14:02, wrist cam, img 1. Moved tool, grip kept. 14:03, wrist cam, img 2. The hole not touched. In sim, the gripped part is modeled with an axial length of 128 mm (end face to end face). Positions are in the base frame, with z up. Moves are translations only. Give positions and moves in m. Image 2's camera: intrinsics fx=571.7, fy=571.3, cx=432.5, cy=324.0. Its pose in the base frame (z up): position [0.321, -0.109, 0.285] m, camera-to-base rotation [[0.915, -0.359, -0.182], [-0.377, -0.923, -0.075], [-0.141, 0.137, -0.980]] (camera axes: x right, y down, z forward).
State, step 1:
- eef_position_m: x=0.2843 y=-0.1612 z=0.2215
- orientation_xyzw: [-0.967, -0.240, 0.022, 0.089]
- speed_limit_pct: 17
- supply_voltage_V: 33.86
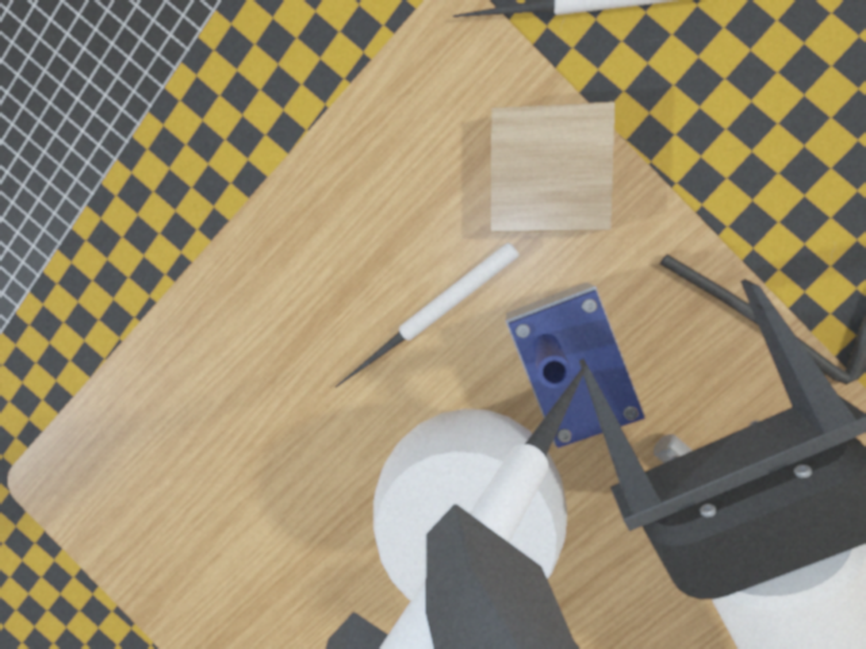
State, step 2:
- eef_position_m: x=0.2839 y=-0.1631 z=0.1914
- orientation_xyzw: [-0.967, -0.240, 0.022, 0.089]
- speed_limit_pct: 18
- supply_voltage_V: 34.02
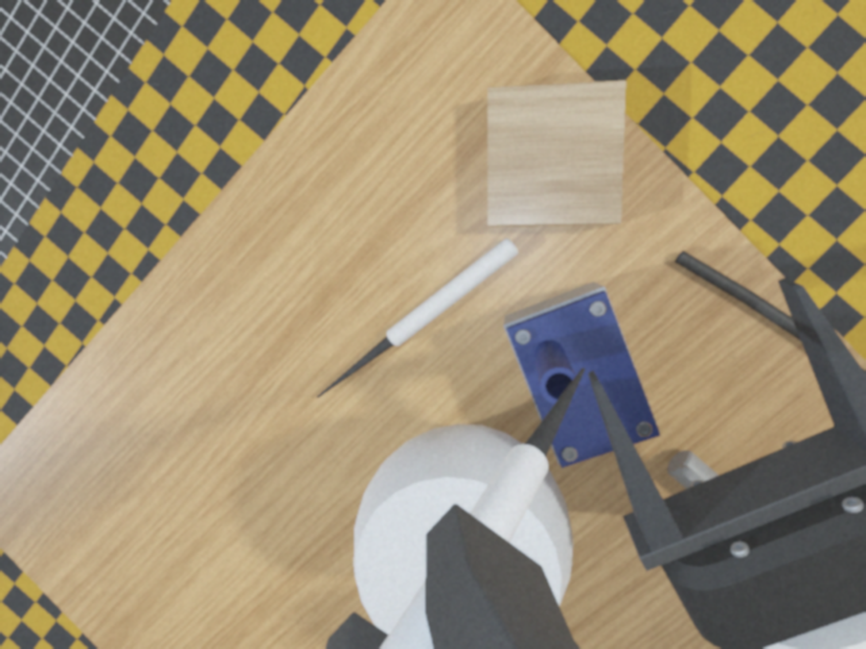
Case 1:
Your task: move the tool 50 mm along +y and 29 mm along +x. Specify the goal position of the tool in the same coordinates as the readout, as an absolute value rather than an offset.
x=0.3129 y=-0.1131 z=0.1914
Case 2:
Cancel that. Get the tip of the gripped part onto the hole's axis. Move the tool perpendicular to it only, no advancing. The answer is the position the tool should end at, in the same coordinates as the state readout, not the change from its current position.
x=0.2752 y=-0.1684 z=0.1914
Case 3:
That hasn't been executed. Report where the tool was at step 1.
x=0.2843 y=-0.1612 z=0.2215
